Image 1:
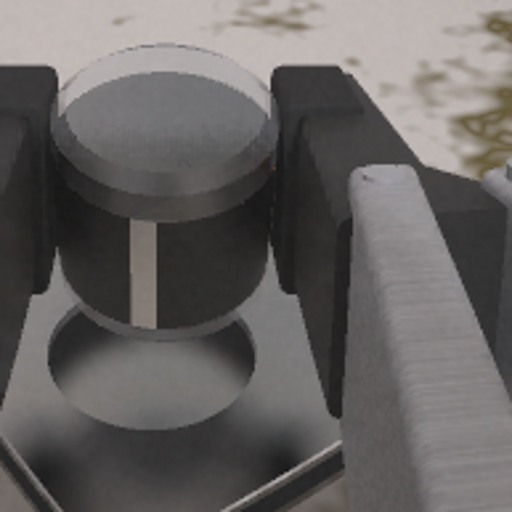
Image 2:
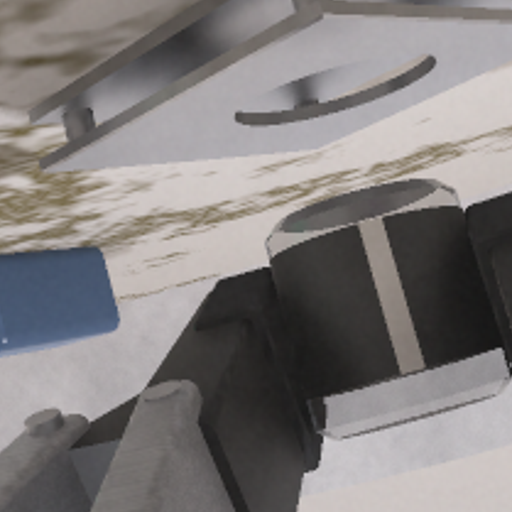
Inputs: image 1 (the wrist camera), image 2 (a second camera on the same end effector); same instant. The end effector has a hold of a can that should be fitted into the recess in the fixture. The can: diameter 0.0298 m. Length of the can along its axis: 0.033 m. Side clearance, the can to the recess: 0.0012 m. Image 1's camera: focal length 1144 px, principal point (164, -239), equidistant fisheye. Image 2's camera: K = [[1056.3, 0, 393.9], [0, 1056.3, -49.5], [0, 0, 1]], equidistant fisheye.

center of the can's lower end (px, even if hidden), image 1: (163, 271)
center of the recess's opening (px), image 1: (151, 351)
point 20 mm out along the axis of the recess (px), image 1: (150, 261)
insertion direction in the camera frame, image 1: [0.00, 0.95, 0.31]
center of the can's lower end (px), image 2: (357, 207)
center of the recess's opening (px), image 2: (336, 91)
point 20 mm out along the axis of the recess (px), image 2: (373, 216)
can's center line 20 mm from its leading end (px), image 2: (394, 334)
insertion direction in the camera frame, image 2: [-0.29, -0.90, 0.31]
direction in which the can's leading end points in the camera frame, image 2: [-0.27, -0.88, 0.39]
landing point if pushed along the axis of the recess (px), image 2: (324, 95)
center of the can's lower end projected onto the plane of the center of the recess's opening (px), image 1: (163, 351)
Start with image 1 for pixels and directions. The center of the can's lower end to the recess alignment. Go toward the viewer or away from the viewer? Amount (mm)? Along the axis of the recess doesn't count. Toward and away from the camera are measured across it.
0.0 mm
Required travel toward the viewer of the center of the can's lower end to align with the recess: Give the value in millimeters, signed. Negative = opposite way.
0.0
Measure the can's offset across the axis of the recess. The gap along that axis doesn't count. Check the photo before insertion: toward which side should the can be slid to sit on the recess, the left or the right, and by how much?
The left, 1.8 mm
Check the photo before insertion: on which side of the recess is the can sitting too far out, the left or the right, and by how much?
The right, 1.8 mm
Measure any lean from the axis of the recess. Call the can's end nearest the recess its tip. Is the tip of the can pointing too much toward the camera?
No
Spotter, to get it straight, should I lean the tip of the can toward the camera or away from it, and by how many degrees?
Toward the camera, 5°
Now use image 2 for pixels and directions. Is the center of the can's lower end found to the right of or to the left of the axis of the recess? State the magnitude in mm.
1.8 mm left
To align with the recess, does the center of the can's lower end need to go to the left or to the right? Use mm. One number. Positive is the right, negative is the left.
1.8
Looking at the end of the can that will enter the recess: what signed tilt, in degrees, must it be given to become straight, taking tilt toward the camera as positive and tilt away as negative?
5°
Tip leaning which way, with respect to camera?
Away from the camera.
